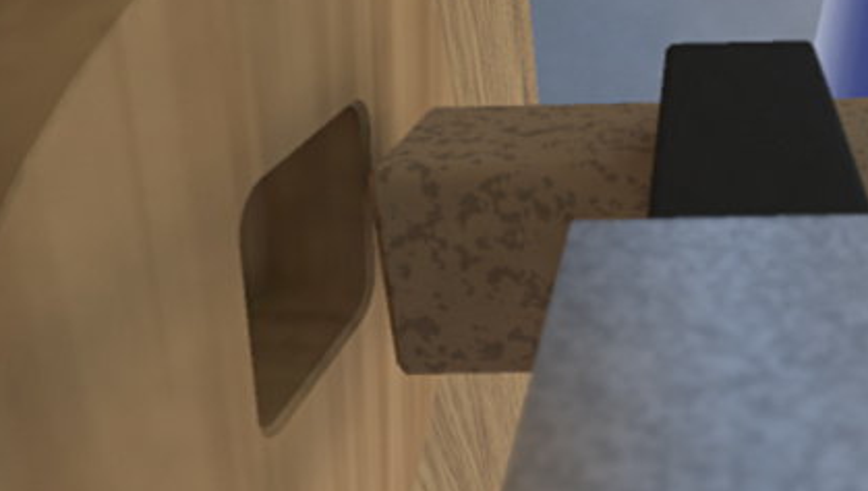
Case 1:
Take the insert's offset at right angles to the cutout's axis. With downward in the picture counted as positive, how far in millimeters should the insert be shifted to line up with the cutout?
+5.4 mm
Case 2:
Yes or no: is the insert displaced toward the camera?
No
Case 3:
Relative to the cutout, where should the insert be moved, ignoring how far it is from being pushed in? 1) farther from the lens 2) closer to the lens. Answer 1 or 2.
2
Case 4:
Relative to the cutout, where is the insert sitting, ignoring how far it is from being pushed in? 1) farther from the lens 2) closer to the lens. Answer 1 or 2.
1
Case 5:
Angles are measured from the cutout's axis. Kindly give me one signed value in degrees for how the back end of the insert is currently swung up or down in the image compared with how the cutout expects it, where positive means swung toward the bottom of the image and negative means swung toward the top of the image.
-10°
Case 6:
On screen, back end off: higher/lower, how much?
Higher, 10°
